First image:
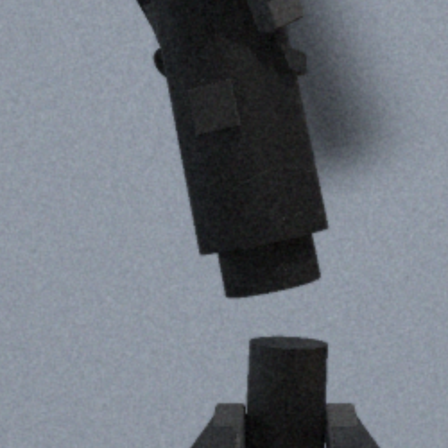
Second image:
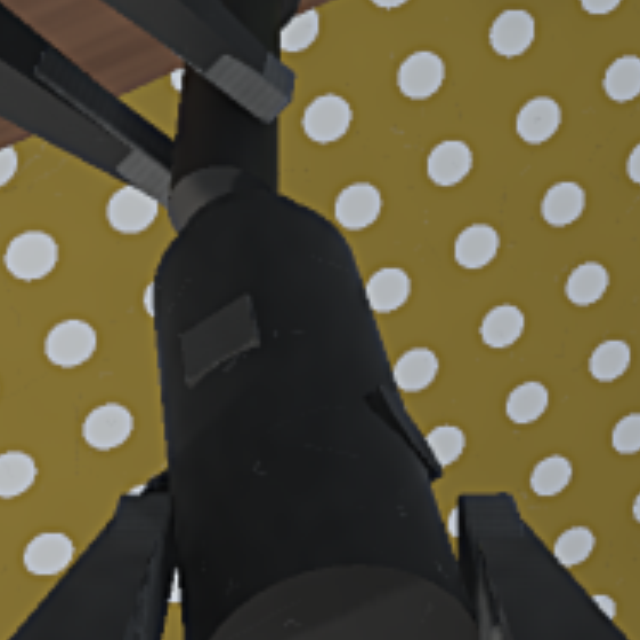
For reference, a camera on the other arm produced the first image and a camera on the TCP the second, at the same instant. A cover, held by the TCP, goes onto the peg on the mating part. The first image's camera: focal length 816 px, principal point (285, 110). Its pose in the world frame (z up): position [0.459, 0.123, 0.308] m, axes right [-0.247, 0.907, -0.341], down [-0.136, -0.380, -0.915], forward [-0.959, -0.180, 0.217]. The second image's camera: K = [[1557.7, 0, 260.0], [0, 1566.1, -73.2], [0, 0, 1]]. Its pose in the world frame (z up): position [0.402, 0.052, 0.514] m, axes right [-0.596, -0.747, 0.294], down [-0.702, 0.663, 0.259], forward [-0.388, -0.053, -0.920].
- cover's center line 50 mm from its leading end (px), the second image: (294, 469)
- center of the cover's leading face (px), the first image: (273, 287)
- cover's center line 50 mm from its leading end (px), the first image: (230, 71)
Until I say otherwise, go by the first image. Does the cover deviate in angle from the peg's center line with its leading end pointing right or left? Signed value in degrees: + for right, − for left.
14
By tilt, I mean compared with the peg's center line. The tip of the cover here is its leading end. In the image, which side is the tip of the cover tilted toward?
Right
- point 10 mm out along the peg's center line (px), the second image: (219, 254)
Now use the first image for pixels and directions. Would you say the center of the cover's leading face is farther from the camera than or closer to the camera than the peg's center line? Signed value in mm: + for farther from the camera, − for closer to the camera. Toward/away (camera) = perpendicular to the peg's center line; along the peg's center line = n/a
2.5
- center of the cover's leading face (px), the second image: (248, 254)
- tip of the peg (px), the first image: (288, 342)
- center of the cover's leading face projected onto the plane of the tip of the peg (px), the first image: (271, 339)
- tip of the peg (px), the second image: (222, 210)
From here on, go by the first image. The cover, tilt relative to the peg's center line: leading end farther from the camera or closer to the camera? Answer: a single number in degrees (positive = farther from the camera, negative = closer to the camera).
1
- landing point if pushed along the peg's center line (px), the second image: (250, 203)
